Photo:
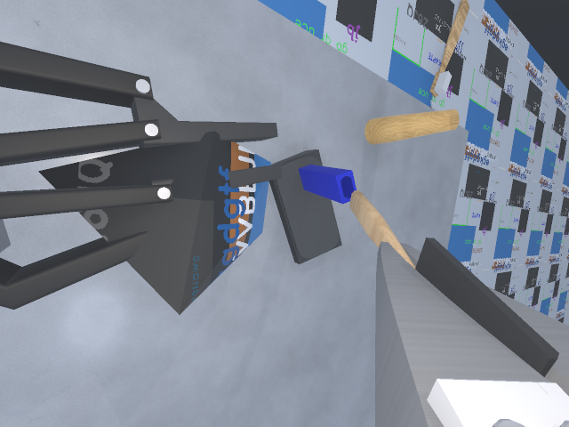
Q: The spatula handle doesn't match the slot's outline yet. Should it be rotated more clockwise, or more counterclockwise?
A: It should be rotated more counterclockwise.
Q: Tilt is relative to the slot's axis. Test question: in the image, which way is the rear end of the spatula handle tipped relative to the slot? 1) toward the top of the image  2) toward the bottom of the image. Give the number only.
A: 2
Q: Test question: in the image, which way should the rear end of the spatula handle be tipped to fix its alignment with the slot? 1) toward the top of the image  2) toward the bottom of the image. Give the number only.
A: 1
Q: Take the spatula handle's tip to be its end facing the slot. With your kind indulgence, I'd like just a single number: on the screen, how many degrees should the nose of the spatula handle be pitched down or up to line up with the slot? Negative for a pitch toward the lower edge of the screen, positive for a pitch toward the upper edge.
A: -15°
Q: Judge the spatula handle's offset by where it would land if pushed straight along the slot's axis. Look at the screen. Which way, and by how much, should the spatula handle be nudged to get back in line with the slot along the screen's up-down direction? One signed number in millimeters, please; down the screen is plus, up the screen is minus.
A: -4.6 mm
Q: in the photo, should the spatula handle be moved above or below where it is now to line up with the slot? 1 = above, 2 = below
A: 1
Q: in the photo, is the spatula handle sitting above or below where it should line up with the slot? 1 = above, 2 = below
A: 2
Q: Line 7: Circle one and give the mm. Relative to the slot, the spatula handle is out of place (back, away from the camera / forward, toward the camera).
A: Back, away from the camera, 2.7 mm
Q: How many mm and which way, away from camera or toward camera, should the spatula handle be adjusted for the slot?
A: 2.7 mm toward the camera.
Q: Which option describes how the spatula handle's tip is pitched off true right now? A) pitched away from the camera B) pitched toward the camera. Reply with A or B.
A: A
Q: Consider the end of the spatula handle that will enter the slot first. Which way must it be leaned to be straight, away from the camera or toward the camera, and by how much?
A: Toward the camera, 13°
